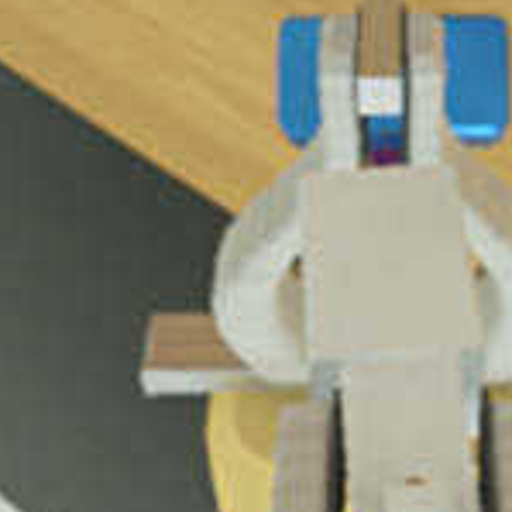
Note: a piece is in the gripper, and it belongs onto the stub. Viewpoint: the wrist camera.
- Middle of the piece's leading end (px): [377, 218]
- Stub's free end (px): [379, 95]
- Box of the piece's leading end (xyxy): [296, 160, 455, 270]
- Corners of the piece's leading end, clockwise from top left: [296, 172], [455, 160], [451, 259], [306, 270]
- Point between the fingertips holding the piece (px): [411, 433]
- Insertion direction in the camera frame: [0.00, -0.66, 0.75]
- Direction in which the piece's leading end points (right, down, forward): [-0.10, -0.76, 0.64]
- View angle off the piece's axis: 50°
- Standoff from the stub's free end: 2.4 cm
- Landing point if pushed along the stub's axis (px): [380, 93]
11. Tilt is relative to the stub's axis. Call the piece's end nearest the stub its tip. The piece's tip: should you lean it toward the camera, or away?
away
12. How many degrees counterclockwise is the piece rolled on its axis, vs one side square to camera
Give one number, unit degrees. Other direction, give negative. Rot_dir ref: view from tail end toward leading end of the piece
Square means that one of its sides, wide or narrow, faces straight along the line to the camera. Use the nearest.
-3
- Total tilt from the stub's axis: 10°
